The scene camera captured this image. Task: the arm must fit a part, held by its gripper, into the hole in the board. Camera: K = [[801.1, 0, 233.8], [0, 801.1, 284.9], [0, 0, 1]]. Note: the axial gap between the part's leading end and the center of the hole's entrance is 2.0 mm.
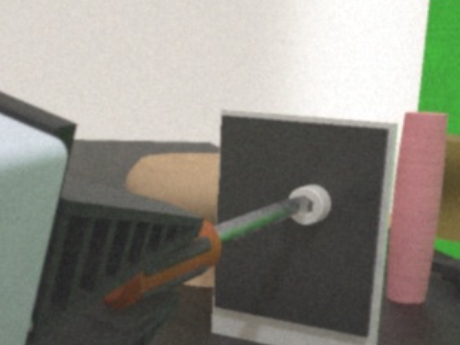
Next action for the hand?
Twist the part 16 deg anticlockwise, as seen from its rear end. Shift the part 2 mm toward the bottom of the picture. Then slide it straight in.
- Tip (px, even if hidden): x=301, y=202
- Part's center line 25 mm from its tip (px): x=275, y=213
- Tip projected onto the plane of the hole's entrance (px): x=303, y=202
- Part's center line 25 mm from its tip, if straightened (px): x=275, y=211
